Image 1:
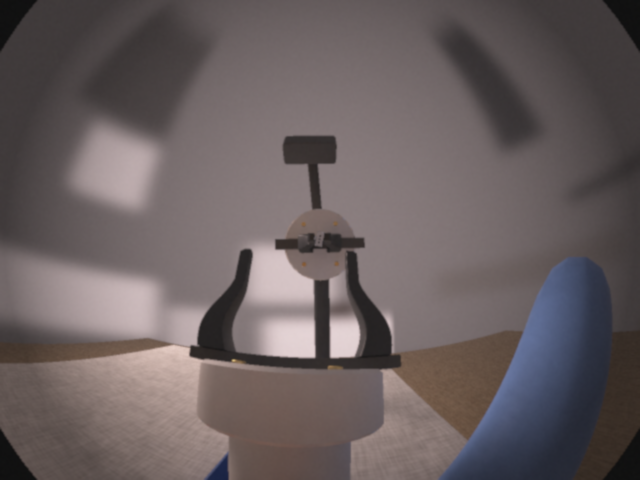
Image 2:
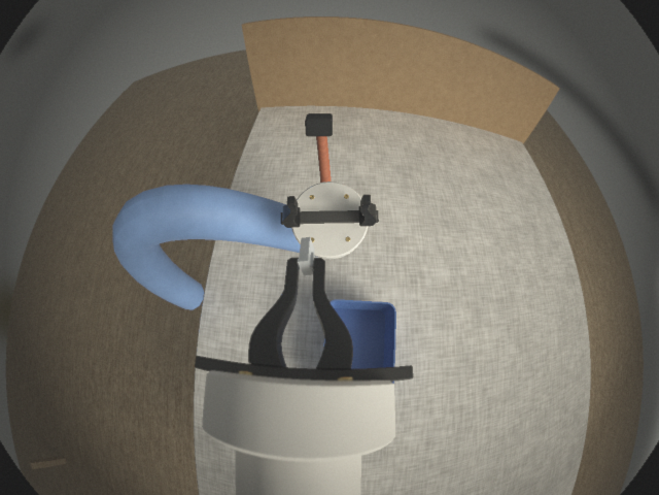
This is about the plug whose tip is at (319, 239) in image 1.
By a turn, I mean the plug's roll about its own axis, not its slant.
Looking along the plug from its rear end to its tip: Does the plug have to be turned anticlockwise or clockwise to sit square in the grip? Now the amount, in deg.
12° clockwise
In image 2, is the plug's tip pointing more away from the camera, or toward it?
Away
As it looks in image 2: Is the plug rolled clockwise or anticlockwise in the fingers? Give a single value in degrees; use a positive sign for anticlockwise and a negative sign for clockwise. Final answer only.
12
